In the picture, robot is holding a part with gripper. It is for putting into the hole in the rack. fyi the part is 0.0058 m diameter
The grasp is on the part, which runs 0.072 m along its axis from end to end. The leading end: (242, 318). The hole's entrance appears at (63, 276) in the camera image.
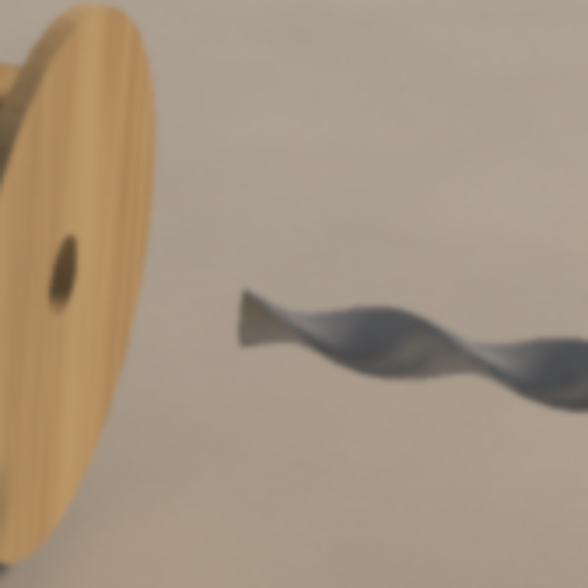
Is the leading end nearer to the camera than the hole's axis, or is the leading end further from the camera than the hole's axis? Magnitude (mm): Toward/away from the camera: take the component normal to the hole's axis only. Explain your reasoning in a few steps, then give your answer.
Leading end at (242, 318), hole at (63, 276)
Gap along the axis ≈ 15.2 mm
Pushed straight in, it lands at (63, 283)
Its miss has a component of 1.1 px further from the camera
Scale that way ≈ 3.42 px/mm
Offset = 1.1 / 3.42 = 0.3 mm
So: 0.3 mm further
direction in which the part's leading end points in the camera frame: [-0.91, -0.17, 0.39]
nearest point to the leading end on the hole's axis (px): (243, 310)
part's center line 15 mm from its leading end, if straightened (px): (428, 353)
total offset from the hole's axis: 0.7 mm
